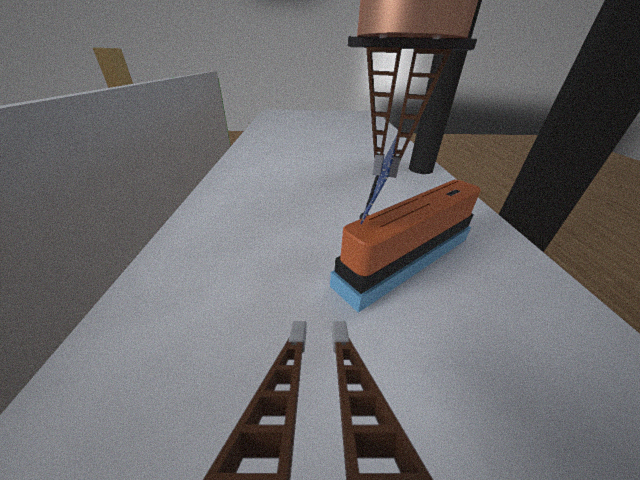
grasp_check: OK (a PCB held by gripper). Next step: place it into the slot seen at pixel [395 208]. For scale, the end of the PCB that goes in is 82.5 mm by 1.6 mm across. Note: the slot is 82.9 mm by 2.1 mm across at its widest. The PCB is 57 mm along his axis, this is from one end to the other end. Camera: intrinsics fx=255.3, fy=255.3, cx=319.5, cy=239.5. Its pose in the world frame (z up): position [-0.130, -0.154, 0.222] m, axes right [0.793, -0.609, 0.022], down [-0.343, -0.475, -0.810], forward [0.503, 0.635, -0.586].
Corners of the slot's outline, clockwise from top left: [369, 219], [416, 198], [418, 199], [370, 219]
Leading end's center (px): [369, 198]
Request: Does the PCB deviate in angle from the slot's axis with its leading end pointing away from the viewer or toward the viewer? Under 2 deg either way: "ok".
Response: Away
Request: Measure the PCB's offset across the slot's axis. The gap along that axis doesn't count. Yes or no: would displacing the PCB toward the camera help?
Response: No
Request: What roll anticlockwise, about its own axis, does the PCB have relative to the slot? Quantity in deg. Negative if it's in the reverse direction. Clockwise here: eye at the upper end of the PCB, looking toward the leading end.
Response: 36
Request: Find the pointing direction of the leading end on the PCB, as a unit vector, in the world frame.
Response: [-0.01, 0.34, -0.94]
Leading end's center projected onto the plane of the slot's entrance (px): [367, 210]
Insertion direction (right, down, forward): [-0.02, 0.81, 0.59]
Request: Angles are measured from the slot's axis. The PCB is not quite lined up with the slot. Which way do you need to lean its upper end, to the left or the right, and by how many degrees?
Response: To the left, 16°
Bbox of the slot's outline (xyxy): [369, 198, 418, 219]
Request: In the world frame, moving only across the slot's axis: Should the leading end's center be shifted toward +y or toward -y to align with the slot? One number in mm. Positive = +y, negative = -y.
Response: -14.9
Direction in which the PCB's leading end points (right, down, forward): [-0.24, 0.60, 0.76]
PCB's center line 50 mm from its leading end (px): [390, 157]
